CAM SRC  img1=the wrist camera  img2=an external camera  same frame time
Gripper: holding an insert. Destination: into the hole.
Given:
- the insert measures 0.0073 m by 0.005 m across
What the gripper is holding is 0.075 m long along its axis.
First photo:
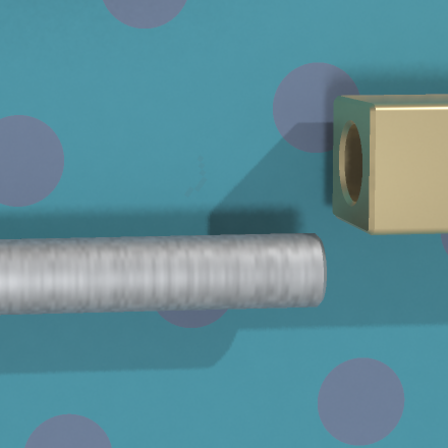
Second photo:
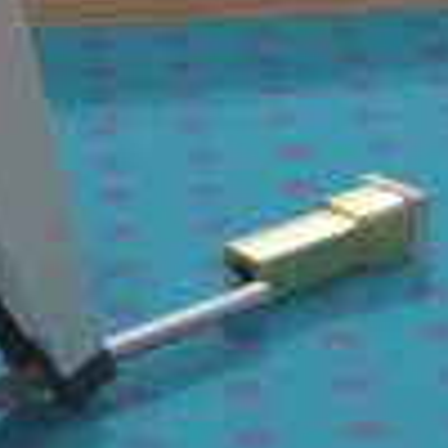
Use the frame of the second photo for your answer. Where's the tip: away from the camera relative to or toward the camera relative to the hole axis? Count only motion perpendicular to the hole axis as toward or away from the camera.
toward
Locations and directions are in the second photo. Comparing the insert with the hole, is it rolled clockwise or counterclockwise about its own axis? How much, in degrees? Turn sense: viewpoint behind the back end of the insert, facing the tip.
counterclockwise, 2°
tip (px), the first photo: (319,269)
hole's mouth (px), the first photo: (350,163)
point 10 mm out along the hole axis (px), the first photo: (250,164)
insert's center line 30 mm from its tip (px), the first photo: (17,276)
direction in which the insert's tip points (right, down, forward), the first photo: [1.00, -0.01, 0.07]
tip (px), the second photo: (264,293)
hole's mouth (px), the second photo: (242,274)
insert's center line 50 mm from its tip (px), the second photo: (79,362)
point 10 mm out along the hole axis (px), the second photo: (207,287)
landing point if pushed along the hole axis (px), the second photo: (274,289)
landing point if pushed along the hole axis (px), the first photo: (348,269)
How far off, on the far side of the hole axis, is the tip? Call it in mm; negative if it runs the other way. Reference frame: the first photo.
2
